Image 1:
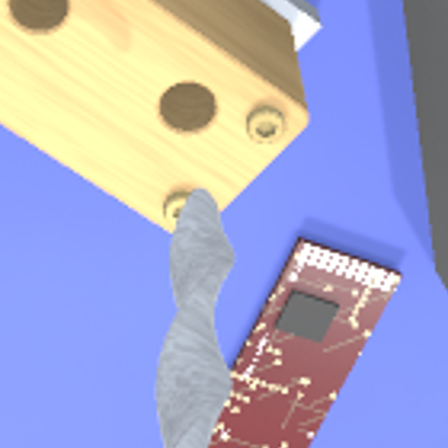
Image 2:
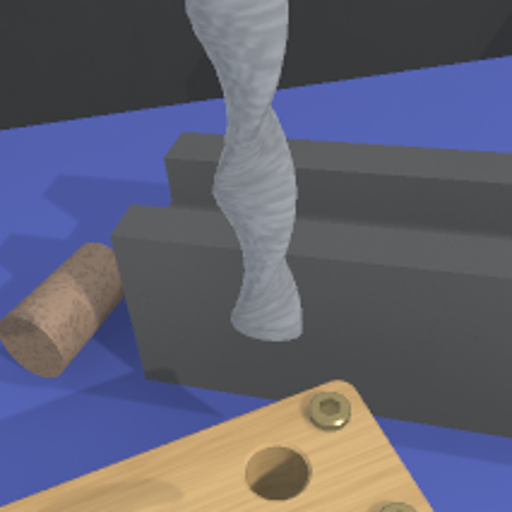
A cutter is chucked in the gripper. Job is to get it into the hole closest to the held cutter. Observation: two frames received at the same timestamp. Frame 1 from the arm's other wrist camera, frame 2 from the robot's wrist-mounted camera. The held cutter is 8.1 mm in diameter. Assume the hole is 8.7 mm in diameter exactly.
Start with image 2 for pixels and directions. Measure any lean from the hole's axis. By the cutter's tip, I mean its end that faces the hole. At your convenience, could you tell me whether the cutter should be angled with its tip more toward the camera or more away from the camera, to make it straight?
Toward

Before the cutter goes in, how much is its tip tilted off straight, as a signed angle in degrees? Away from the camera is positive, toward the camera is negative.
+3°

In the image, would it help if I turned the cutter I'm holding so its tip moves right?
No

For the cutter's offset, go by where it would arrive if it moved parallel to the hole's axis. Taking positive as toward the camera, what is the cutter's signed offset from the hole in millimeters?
-2.5 mm

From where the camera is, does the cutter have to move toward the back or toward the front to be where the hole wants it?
front
